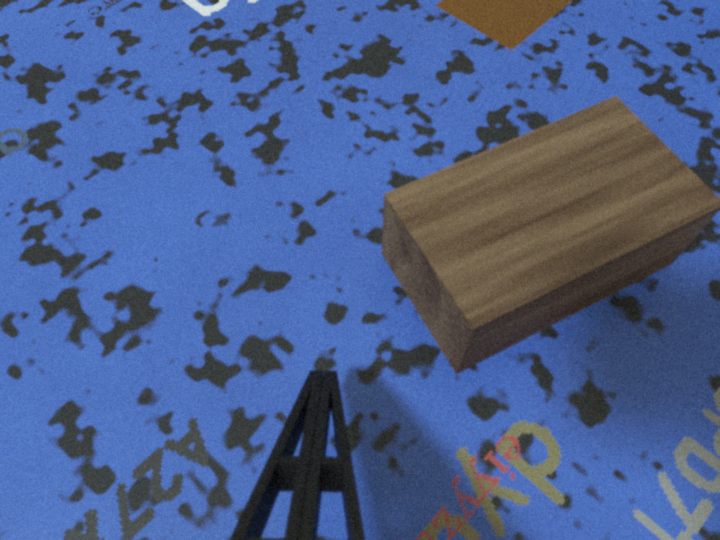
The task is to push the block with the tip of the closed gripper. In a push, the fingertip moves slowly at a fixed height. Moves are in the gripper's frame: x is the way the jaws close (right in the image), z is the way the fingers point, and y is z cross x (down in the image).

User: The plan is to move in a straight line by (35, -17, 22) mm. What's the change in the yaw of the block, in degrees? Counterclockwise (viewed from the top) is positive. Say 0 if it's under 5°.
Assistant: 0
